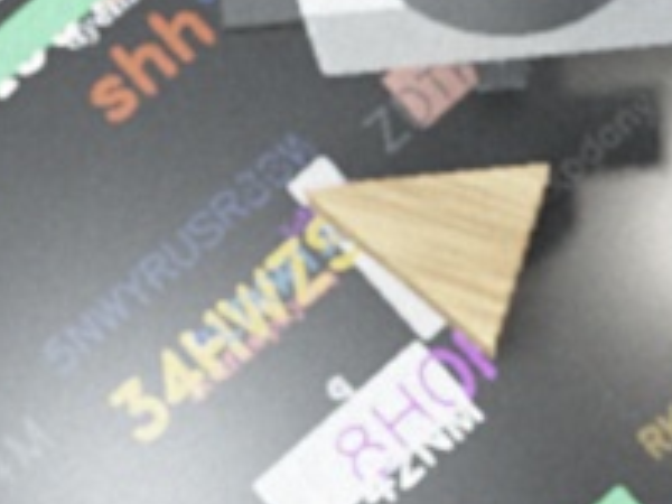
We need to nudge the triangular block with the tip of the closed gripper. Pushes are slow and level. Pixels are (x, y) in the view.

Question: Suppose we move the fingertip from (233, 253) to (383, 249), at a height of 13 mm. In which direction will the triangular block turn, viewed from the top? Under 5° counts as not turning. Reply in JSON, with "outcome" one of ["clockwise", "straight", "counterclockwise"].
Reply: {"outcome": "clockwise"}
